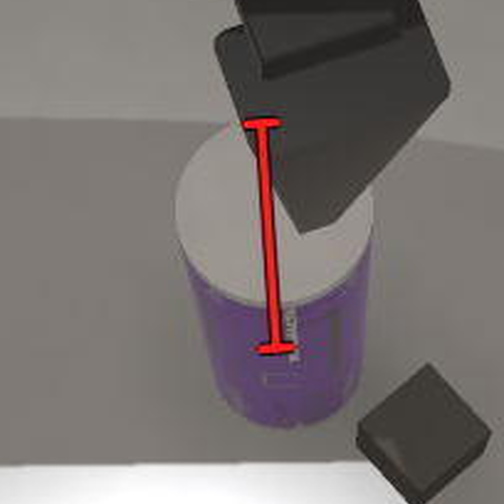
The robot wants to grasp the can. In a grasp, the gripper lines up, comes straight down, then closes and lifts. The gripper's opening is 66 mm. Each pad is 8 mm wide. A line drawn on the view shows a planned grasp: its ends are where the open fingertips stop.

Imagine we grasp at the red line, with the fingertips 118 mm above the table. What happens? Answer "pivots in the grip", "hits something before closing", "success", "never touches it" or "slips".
success
